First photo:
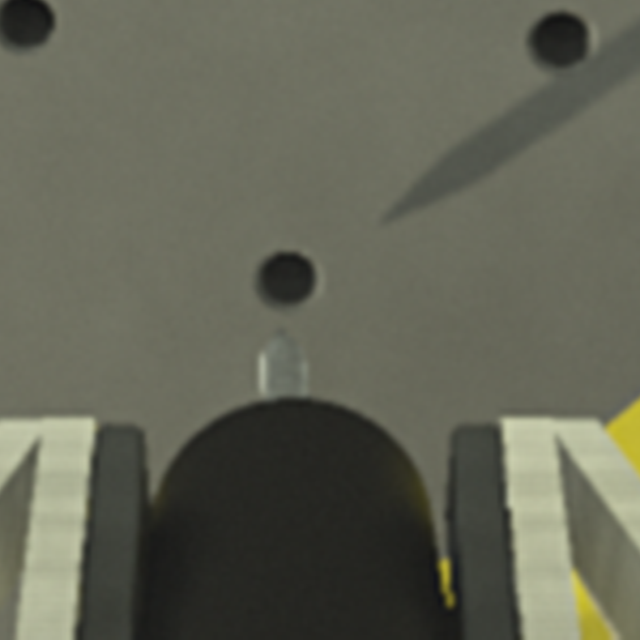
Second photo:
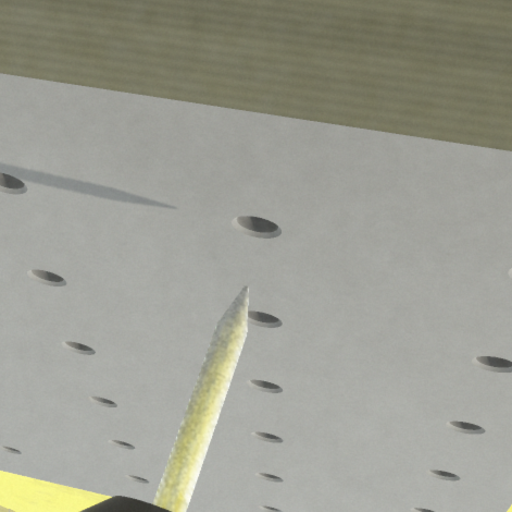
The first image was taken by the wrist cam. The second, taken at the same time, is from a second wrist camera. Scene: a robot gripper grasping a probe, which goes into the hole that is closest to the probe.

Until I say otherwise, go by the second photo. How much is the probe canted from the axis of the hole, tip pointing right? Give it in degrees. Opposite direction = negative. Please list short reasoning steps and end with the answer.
Tip at (246, 286)
10 mm back along its center line: (196, 431)
If it were straight, that would be at (216, 437)
The difference has a component of 20.9 px left
At about 16.37 px/mm, that's 20.9 / 16.37 = 1.3 mm
Its rear end leans asin(1.3 / 10) = 7° that way, so its tip points right
Final answer: 7
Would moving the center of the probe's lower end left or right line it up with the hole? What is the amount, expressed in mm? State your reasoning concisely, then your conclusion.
Tip at (246, 286), hole at (256, 227)
Gap along the axis ≈ 4.3 mm
Pushed straight in, it lands at (258, 226)
Its miss has a component of 2.1 px right
Scale that way ≈ 15.06 px/mm
Offset = 2.1 / 15.06 = 0.1 mm
Final answer: Left, 0.1 mm
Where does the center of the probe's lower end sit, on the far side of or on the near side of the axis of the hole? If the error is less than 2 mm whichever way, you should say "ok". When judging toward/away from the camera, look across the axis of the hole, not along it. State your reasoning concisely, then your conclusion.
The second photo: tip at (246, 286), hole at (256, 227)
The first photo: tip at (281, 331), hole at (288, 281)
Let g be the gap along the axis, d the offset away from the second photo's camera, and s the offset to the right in the second photo
s ≈ 0.1 mm
In the second photo it looks 3.9 mm out along the axis: 0.92 g + 0.4 d = 3.9
In the first photo it looks 2.3 mm out along the axis: 0.47 g - 0.61 d + 0.64 s = 2.3
Solving: g = 4.4 mm, d = -0.3 mm
Final answer: ok
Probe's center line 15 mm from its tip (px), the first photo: (289, 498)
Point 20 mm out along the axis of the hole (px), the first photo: (251, 533)
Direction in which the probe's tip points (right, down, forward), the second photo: [0.37, -0.82, 0.43]
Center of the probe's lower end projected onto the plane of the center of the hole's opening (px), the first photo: (288, 285)
